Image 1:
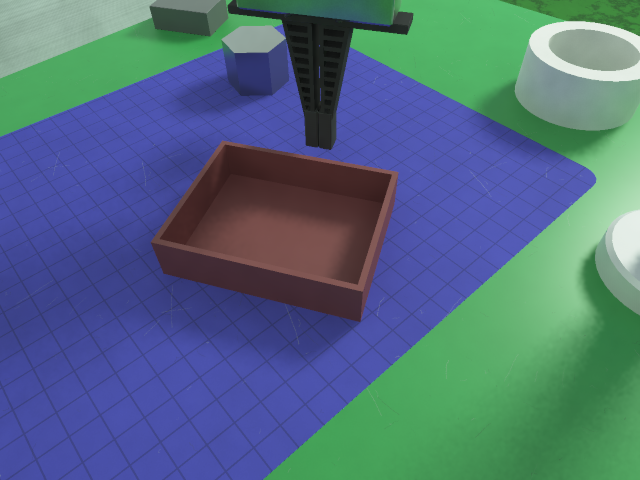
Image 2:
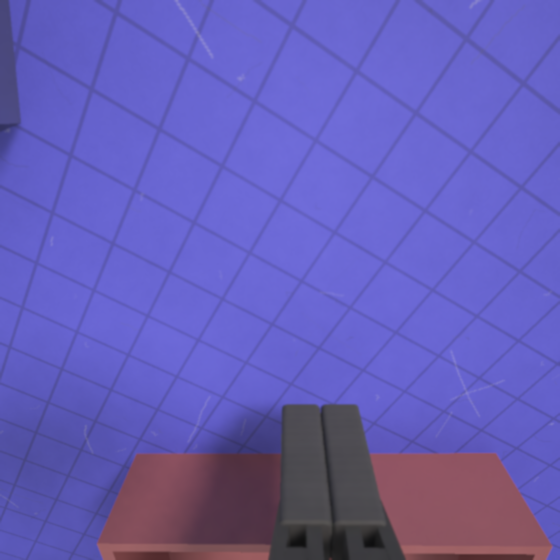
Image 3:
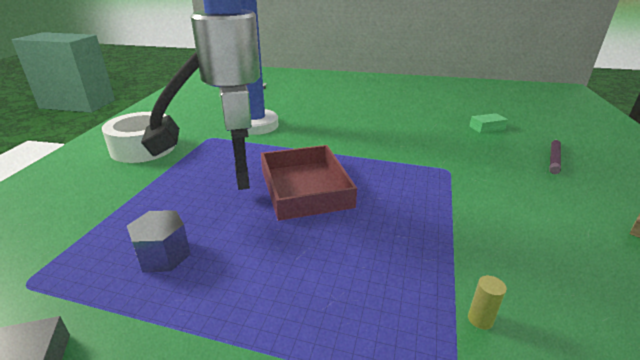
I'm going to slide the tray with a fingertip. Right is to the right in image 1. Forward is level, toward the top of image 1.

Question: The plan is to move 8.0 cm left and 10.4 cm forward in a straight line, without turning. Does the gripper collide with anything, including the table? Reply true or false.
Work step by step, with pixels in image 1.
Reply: Path of the gripper's tip: (321, 142) to (237, 76)
Height above the table: 1.9 cm to 1.9 cm
After 11.5 cm, a finger hits the hexagonal steel block at (236, 52).
Answer: true
